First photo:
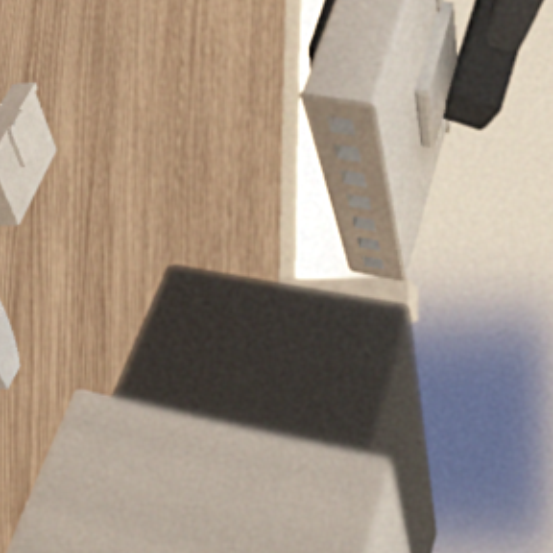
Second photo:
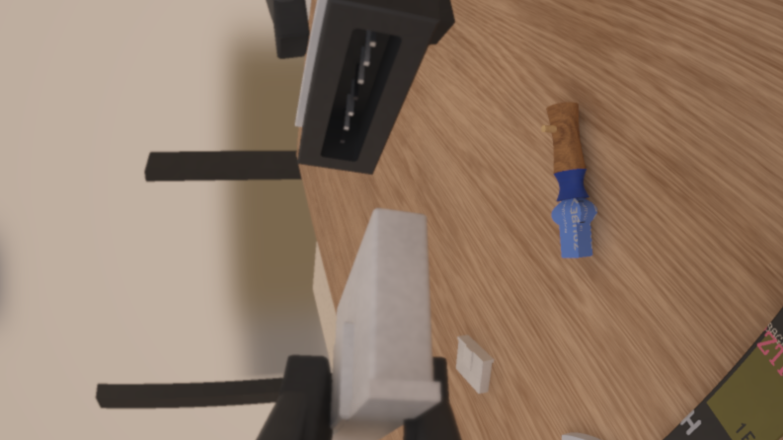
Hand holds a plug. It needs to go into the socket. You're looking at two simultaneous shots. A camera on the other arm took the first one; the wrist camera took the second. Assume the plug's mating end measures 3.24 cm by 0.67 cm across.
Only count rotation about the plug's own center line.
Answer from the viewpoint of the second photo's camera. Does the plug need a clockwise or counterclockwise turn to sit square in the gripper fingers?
counterclockwise
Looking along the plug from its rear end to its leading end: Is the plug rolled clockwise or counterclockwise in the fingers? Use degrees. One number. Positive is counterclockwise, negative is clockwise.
-16
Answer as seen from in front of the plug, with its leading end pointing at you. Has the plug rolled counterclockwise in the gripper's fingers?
yes
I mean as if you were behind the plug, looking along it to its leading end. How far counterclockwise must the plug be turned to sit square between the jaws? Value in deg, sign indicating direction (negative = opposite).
+16
